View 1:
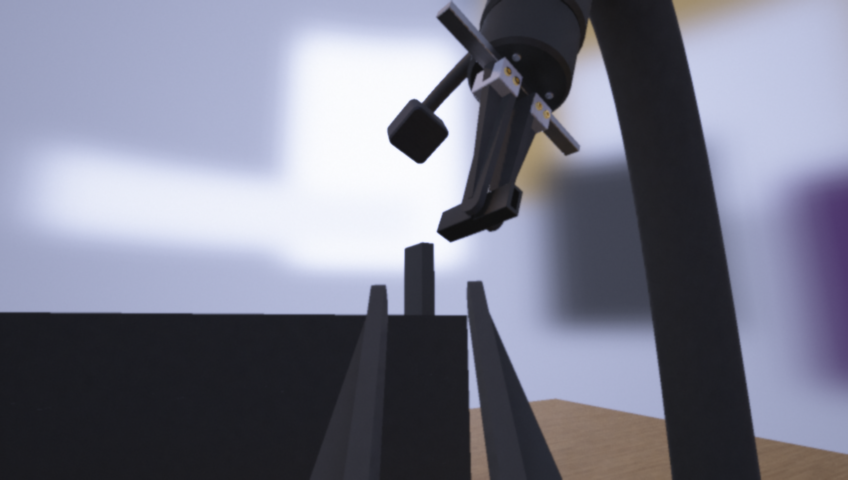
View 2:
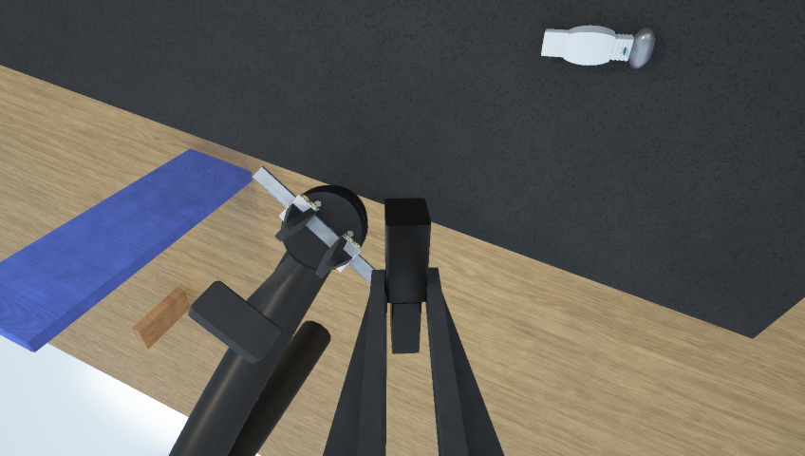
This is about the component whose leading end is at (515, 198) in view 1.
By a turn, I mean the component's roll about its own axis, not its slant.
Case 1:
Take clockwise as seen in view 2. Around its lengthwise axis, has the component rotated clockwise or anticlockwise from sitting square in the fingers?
Anticlockwise
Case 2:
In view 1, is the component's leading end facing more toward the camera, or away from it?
Toward
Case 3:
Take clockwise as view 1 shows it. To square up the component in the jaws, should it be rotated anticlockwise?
Yes
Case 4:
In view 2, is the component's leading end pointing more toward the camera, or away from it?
Away
